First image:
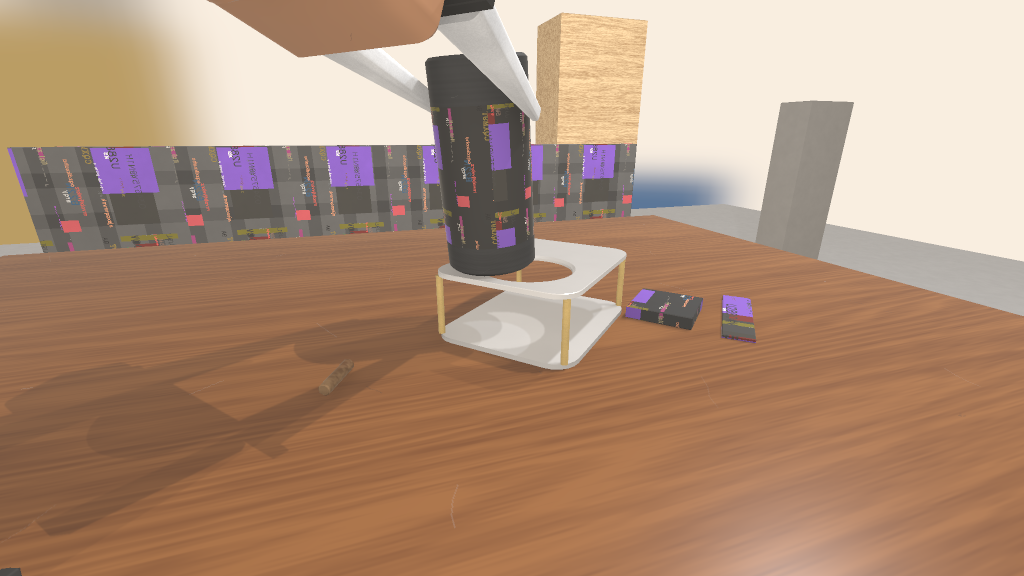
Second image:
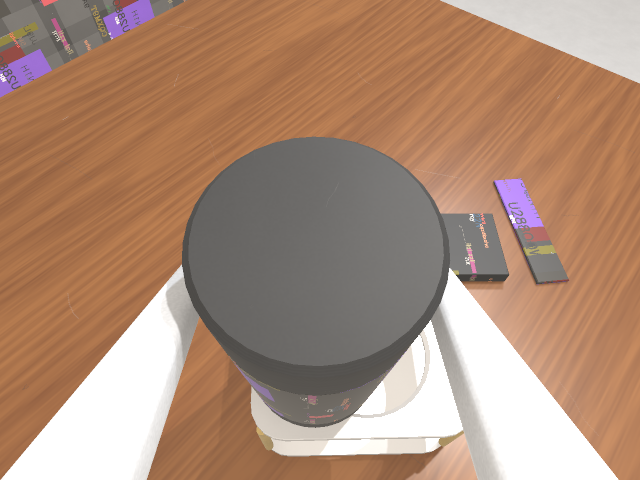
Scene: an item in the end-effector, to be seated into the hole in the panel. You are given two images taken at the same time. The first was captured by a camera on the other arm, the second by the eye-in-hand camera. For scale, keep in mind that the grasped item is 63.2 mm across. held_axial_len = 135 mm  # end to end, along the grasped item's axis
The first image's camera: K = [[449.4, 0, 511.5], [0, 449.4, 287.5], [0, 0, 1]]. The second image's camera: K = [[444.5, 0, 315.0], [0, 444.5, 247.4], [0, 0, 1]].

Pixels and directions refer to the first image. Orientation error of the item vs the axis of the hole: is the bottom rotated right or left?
Right

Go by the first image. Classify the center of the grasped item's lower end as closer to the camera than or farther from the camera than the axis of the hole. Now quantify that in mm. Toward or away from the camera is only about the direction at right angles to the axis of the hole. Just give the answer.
6.1 mm farther

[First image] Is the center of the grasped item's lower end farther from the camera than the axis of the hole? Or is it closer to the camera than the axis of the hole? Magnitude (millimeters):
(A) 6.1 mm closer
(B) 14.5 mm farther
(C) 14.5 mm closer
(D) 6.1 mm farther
D

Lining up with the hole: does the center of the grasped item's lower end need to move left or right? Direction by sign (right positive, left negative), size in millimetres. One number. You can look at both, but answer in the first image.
25.9

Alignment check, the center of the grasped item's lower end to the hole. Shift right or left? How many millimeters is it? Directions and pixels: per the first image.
25.9 mm right

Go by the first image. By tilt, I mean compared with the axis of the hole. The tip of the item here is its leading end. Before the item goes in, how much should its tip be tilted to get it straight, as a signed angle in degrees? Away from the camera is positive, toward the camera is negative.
-6°

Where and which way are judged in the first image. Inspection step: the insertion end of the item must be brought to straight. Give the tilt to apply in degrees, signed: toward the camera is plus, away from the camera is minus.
6°
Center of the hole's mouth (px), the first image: [527, 267]
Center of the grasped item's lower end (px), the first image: [492, 260]
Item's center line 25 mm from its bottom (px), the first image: [489, 227]
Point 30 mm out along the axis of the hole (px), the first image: [528, 226]
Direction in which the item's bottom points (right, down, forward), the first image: [0.06, 0.91, 0.42]
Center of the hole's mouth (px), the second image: [363, 348]
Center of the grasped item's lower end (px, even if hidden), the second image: [314, 360]
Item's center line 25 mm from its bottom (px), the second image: [314, 349]
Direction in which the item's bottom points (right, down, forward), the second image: [0.00, 0.44, 0.90]
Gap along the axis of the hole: 3.6 mm
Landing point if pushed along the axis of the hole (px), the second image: [314, 363]
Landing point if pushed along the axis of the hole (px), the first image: [492, 264]
